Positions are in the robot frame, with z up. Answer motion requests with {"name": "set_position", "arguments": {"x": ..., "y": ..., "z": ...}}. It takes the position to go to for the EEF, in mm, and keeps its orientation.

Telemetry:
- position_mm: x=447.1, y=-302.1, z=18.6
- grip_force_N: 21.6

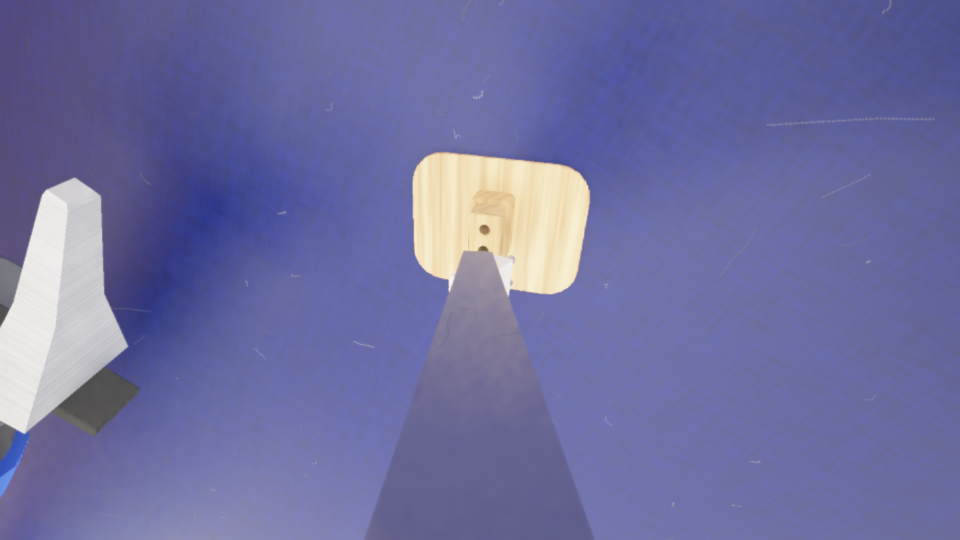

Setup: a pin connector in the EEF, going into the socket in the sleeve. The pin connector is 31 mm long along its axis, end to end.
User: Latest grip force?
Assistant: 21.6 N

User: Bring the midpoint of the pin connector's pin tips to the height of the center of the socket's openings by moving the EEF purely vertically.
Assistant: {"name": "set_position", "arguments": {"x": 447.1, "y": -302.1, "z": 5.8}}
